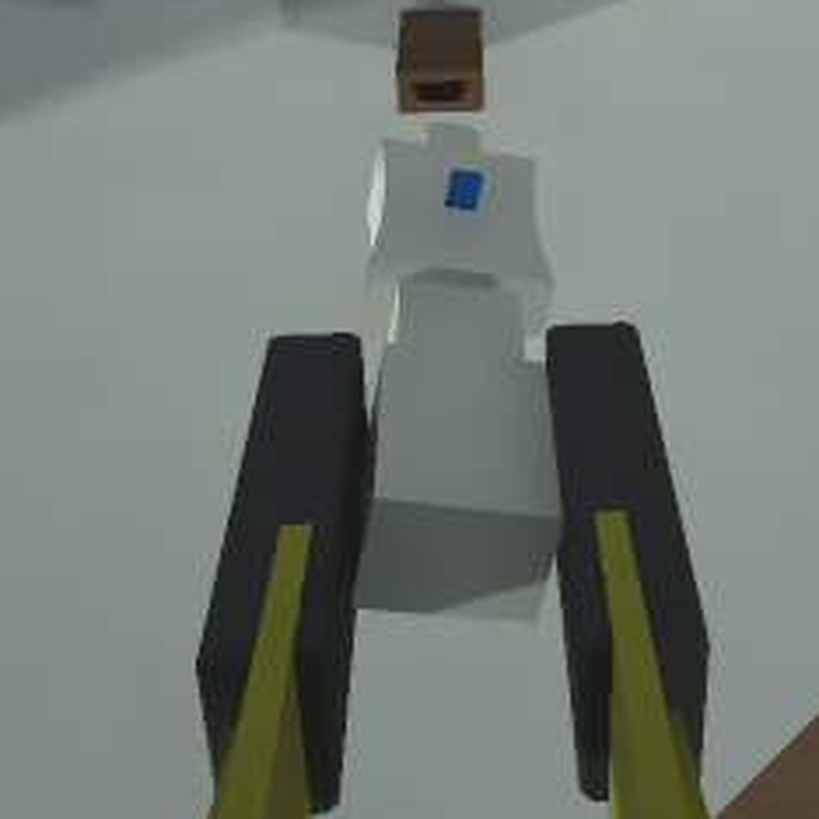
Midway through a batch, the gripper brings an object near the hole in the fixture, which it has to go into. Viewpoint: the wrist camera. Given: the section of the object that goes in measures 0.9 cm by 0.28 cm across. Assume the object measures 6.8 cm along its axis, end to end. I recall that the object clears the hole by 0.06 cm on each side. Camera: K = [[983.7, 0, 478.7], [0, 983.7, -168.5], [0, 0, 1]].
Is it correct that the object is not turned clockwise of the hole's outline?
No
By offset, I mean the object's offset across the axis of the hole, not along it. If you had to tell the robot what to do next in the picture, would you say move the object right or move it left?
I'd say move it left.
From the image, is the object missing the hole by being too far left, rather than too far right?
No
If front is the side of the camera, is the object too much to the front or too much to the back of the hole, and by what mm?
Too much to the front, 3.1 mm.
